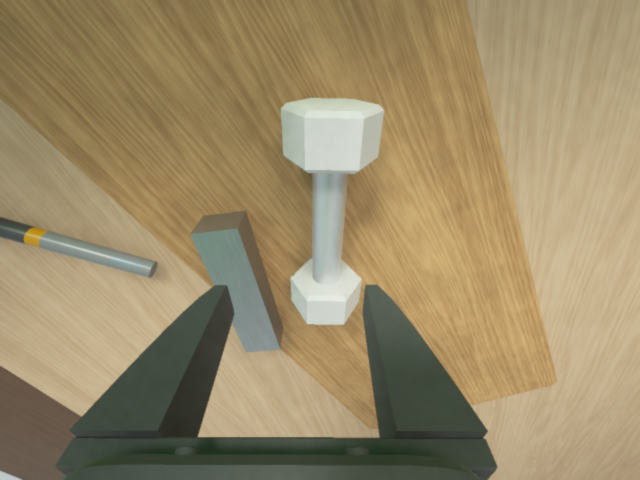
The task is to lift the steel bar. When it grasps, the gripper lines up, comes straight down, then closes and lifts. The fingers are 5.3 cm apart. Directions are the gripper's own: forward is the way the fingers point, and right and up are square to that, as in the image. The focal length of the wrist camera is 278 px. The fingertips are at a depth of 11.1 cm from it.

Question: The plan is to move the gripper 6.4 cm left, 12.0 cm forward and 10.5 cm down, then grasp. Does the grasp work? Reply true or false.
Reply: true

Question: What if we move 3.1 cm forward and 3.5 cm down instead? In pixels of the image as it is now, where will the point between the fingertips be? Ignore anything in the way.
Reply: (304, 302)

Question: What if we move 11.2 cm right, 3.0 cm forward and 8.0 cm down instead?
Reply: (481, 352)

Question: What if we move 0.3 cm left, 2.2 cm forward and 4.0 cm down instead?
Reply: (299, 320)

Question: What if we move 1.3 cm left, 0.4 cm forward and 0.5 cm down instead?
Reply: (268, 299)

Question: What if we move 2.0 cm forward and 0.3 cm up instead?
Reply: (300, 262)

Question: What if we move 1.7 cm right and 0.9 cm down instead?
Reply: (339, 314)

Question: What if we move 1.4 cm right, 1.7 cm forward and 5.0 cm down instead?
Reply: (329, 340)

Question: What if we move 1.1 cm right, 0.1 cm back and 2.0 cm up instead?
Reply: (325, 260)
